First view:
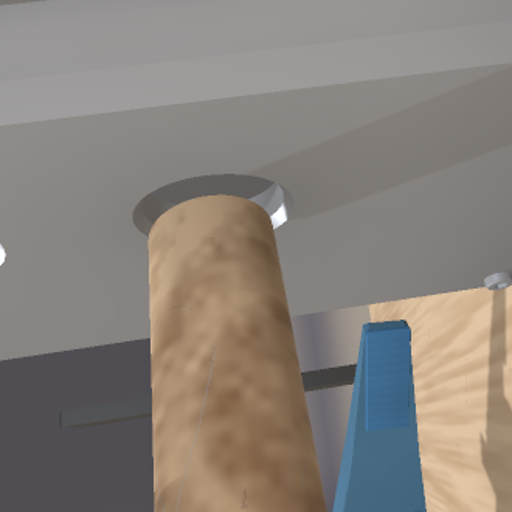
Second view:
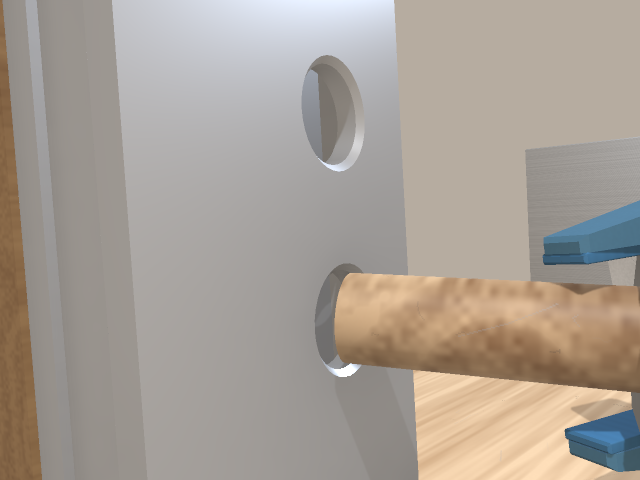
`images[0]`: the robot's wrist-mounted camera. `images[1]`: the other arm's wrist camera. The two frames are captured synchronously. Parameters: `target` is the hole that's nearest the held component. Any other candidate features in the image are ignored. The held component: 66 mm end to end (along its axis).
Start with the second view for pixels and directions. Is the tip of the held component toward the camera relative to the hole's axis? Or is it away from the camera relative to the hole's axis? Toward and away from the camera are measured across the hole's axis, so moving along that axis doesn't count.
Toward
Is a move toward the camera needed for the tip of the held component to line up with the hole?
No
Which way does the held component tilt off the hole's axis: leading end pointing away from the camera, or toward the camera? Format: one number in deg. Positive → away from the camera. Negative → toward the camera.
-14
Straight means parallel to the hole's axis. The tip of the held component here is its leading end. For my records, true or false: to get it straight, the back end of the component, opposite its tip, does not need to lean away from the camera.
True
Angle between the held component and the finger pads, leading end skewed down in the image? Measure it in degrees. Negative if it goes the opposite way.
-8
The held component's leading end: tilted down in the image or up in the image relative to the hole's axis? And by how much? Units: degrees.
Up, 1°
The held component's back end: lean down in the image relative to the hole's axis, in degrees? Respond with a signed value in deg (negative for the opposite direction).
1
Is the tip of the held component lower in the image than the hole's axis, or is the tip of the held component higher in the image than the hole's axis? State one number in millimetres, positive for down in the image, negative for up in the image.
0
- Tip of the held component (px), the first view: [211, 236]
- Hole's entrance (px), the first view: [215, 213]
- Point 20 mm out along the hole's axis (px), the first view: [223, 343]
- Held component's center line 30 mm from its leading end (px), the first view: [232, 427]
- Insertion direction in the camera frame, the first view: [-0.15, -0.81, 0.57]
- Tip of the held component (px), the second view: [349, 317]
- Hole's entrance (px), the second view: [347, 319]
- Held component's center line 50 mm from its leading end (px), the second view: [603, 336]
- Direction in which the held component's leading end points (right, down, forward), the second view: [-0.93, -0.03, 0.36]
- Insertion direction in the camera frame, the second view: [-0.82, 0.02, 0.57]
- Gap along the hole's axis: 2 mm
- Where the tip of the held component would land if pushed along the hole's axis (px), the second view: [340, 317]
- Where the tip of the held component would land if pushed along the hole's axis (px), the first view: [210, 221]
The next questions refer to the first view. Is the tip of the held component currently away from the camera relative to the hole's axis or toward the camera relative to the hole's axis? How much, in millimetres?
Away, 3 mm
